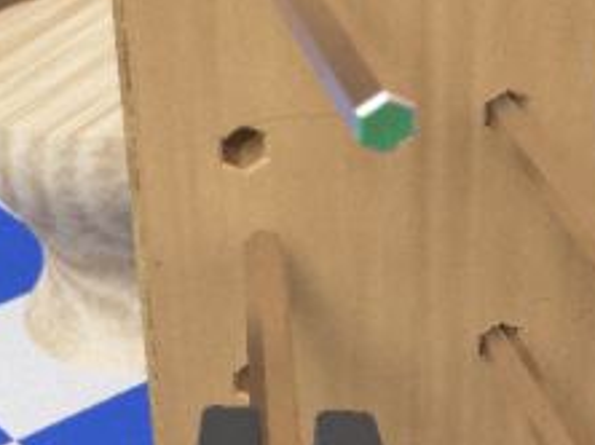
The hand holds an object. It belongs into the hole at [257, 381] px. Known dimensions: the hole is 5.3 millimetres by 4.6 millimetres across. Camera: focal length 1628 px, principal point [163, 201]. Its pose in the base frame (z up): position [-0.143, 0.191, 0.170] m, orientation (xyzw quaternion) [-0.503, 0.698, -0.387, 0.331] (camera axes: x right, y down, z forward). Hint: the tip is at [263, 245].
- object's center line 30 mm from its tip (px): [273, 394]
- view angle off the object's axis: 29°
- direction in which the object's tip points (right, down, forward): [0.02, -0.45, 0.89]
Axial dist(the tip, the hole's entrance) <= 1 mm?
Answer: yes
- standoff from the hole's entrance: 0.5 mm
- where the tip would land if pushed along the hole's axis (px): [262, 243]
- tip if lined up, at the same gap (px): [258, 383]
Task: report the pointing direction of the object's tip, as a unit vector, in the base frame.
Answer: [0.96, -0.29, -0.03]
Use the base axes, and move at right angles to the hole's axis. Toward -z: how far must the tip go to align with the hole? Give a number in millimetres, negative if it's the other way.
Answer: 18.7
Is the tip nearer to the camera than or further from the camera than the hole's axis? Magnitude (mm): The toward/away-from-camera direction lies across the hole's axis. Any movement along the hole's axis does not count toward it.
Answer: nearer, 17.6 mm
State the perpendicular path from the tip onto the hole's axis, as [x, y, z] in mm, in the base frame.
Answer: [0.2, 1.4, -18.7]
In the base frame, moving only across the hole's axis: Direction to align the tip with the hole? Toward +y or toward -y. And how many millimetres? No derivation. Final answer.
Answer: +y, 1.4 mm
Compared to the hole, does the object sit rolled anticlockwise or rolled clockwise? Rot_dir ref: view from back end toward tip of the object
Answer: anticlockwise
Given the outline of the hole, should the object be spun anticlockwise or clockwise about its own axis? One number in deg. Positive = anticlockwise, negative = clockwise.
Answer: -17
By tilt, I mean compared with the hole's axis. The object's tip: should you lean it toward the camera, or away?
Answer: toward
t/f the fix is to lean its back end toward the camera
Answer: false
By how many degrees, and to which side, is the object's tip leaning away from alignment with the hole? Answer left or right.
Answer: 9 degrees, right
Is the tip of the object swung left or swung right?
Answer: It's swung right.
